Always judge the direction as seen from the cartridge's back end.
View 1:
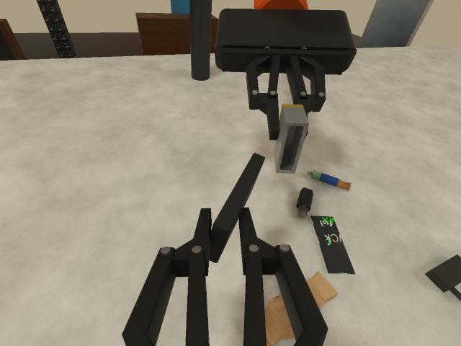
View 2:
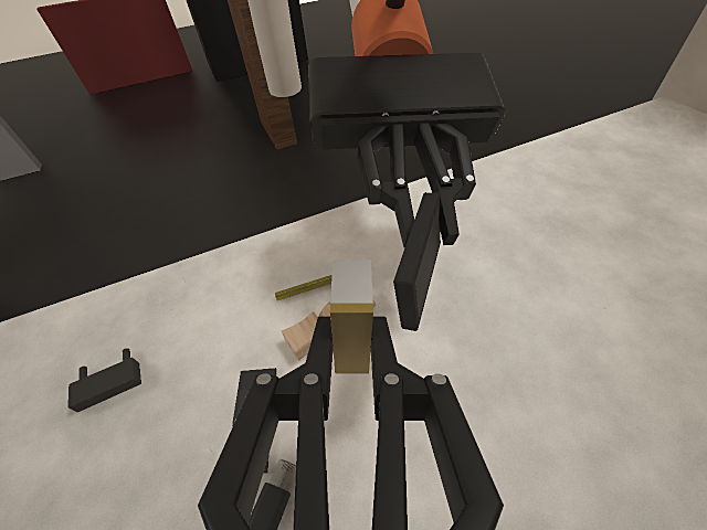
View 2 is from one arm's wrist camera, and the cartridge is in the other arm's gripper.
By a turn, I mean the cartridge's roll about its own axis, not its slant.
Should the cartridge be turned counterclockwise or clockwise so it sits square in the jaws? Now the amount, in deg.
Counterclockwise, 12°
